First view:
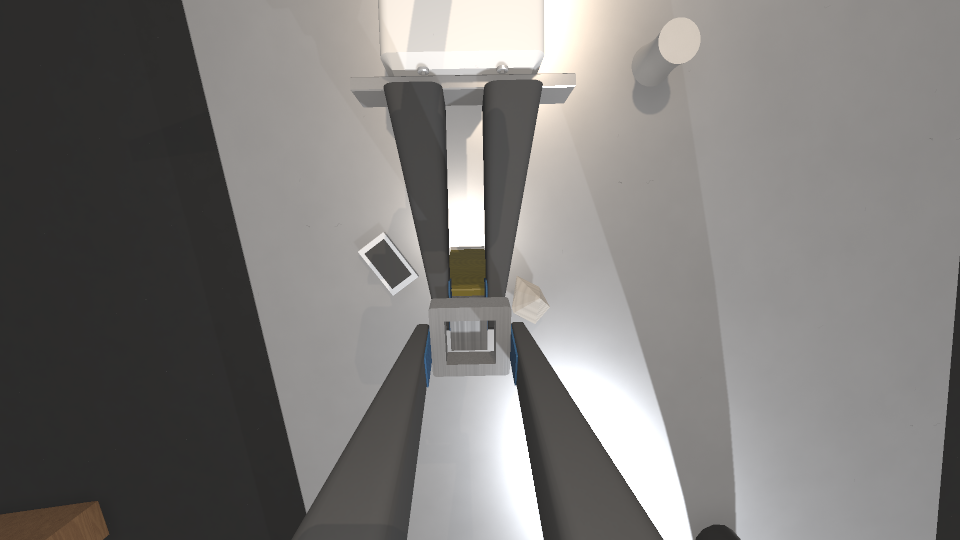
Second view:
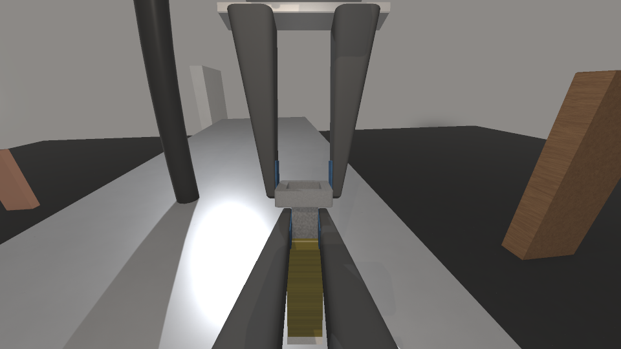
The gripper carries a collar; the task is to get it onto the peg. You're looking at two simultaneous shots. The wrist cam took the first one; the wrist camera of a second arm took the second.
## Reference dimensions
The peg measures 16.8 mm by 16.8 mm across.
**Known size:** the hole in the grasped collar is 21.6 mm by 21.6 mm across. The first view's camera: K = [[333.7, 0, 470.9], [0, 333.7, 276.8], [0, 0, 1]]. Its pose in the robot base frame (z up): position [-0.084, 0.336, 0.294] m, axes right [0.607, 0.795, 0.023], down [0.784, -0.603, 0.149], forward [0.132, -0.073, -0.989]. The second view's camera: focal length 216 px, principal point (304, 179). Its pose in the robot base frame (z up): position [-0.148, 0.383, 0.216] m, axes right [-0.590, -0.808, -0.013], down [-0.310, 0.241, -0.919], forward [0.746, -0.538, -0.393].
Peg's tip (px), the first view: (468, 334)
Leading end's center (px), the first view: (470, 331)
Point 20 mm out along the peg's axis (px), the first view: (469, 361)
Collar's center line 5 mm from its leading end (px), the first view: (470, 337)
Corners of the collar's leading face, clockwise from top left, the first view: (430, 298), (508, 296), (507, 362), (435, 363)
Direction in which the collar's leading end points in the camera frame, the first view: [-0.01, -0.37, 0.93]
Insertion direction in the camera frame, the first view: [-0.01, -0.37, 0.93]
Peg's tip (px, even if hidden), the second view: (304, 199)
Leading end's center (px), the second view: (303, 199)
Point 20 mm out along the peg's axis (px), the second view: (304, 169)
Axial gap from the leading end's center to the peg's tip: 0.2 mm
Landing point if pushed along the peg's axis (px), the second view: (303, 199)
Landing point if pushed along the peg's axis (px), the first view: (470, 331)
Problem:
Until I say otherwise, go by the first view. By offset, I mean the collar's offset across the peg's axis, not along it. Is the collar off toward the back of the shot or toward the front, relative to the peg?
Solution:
Toward the front
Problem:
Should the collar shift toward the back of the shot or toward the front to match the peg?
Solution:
Toward the back
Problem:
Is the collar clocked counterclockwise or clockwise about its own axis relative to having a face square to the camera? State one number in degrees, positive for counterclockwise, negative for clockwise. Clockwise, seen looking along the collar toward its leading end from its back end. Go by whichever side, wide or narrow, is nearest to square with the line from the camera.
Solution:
0
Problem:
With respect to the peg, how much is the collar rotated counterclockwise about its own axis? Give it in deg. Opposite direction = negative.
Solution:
0
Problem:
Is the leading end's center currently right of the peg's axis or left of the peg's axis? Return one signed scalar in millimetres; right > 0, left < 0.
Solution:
0.7
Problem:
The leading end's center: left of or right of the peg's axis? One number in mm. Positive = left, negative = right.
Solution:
-0.7
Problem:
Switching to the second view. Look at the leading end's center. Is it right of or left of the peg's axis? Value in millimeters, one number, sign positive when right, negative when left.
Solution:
-0.7
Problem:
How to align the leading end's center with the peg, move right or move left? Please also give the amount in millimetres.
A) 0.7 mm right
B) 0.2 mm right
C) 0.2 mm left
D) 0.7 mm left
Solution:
A
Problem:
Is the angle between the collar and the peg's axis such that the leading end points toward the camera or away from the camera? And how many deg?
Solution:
0°
